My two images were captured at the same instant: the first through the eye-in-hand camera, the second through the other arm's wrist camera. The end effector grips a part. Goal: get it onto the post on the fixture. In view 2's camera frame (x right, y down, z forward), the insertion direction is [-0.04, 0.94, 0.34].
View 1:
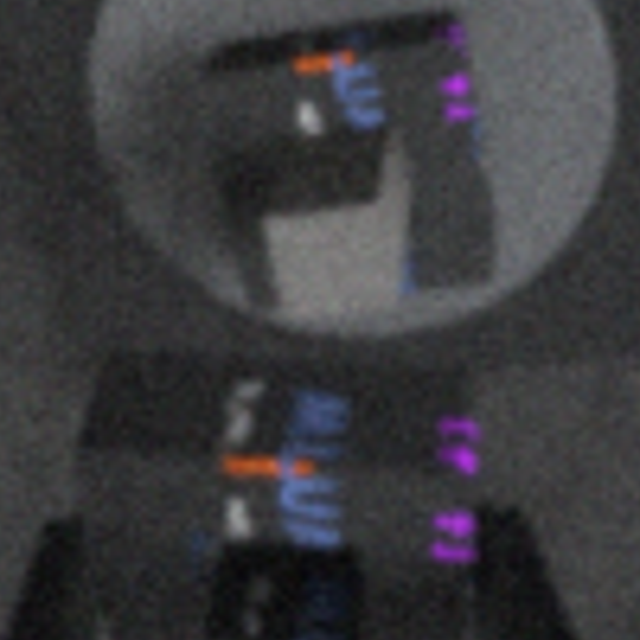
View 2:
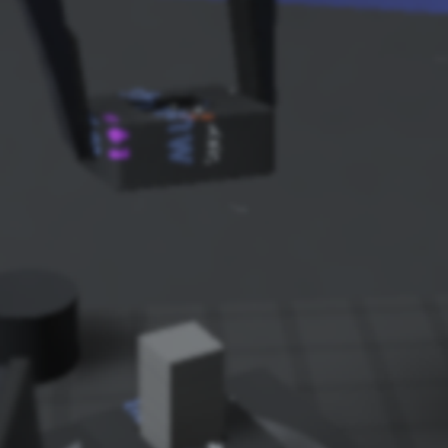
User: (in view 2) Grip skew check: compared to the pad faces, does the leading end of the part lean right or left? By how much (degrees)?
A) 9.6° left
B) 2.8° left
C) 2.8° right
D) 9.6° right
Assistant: A
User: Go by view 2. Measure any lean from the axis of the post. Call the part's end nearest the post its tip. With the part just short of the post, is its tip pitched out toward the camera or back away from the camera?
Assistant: Out toward the camera
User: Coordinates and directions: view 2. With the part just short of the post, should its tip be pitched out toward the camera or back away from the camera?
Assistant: Back away from the camera
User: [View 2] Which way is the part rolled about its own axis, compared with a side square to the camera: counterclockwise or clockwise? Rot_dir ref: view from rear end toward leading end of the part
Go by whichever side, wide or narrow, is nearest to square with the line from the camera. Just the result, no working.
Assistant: Counterclockwise
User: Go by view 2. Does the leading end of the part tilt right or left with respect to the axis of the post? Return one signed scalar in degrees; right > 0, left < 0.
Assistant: +1.8
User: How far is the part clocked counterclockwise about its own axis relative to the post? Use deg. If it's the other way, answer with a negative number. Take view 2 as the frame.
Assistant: -10.0
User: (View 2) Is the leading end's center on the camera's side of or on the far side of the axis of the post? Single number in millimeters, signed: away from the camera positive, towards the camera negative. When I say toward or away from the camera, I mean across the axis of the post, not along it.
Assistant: +3.5
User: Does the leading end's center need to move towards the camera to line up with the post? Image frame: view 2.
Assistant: Yes
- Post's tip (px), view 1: (330, 263)
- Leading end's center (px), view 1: (298, 491)
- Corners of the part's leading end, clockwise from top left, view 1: (104, 345), (482, 368), (469, 617), (144, 591)
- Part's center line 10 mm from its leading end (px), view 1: (282, 569)
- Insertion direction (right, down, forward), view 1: [0.14, -0.46, 0.88]
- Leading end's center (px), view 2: (171, 166)
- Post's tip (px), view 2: (181, 341)
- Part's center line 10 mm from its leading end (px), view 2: (170, 118)
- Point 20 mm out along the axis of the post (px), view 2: (181, 256)
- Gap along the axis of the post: 38.8 mm
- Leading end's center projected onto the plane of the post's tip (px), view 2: (171, 334)
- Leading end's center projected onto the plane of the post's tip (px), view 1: (338, 294)
